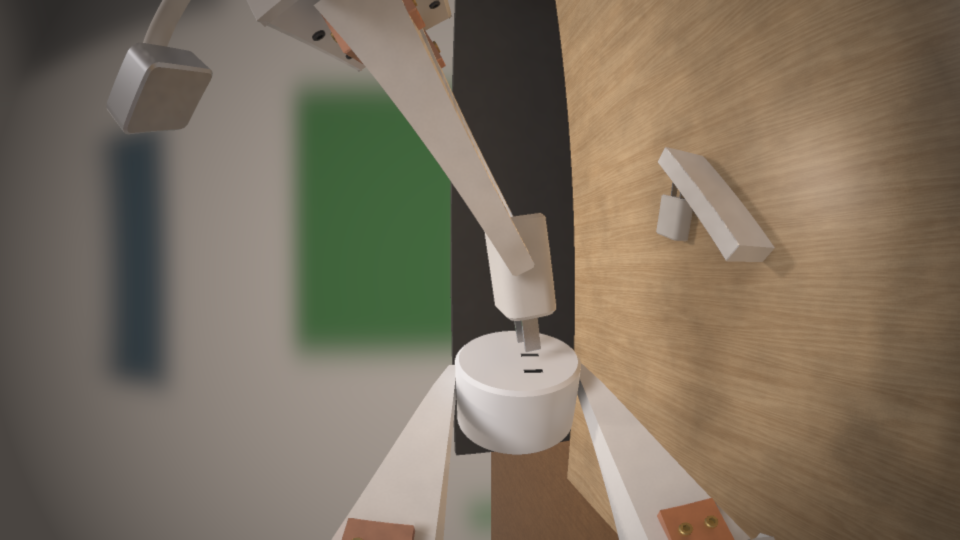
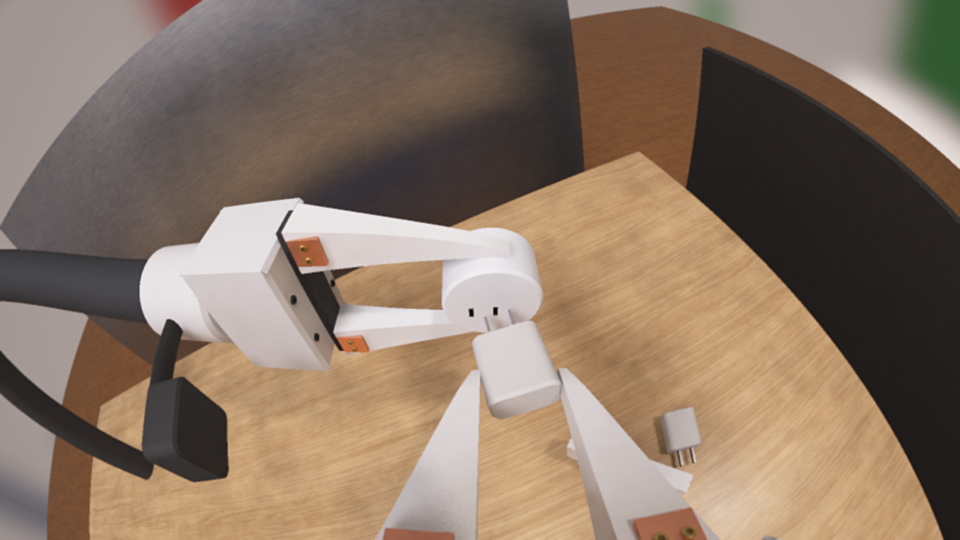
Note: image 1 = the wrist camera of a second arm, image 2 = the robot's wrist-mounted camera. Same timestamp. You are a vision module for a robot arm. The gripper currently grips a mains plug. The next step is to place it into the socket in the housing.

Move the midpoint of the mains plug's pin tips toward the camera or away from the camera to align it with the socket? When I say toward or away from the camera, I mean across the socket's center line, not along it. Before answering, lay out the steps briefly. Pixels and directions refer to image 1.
Image 1: tip at (528, 345), socket at (531, 362)
Image 2: tip at (497, 316), socket at (483, 312)
Let g be the gap along the axis, d the offset away from image 1's camera, and s the offset to the right in image 1
s ≈ -1.6 mm
In image 1 it looks 7.0 mm out along the axis: 0.86 g + 0.51 d = 7.0
In image 2 it looks 7.3 mm across the axis (right is positive): 0.99 d - 0.17 s = 7.3
Solving: g = 3.9 mm, d = 7.1 mm
Final answer: Toward

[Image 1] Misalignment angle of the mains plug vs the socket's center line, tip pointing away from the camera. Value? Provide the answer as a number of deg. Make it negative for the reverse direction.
-8

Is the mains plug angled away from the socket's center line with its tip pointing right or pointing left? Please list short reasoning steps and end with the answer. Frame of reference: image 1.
Tip at (528, 345)
50 mm back along its center line: (512, 224)
If it were straight, that would be at (533, 225)
The difference has a component of 21.5 px left
At about 2.62 px/mm, that's 21.5 / 2.62 = 8.2 mm
Its tail end leans asin(8.2 / 50) = 9° that way, so its tip points right
Final answer: Right

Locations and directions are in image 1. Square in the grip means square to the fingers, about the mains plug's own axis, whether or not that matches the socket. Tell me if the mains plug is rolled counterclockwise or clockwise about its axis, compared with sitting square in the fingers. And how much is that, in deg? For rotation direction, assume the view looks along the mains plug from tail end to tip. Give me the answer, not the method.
Counterclockwise, 11°

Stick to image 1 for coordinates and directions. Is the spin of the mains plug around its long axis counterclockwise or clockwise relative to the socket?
Counterclockwise

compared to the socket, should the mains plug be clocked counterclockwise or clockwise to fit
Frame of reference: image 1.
clockwise
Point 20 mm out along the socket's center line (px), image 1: (534, 317)
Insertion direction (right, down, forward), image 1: [0.00, 0.95, 0.30]
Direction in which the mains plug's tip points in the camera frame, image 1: [0.14, 0.98, 0.15]
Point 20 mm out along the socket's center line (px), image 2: (485, 344)
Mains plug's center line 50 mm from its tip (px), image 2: (524, 397)
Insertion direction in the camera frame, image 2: [-0.06, -0.73, 0.68]
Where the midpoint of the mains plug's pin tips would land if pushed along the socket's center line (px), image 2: (497, 310)
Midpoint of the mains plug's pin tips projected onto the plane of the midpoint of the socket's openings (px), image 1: (528, 354)
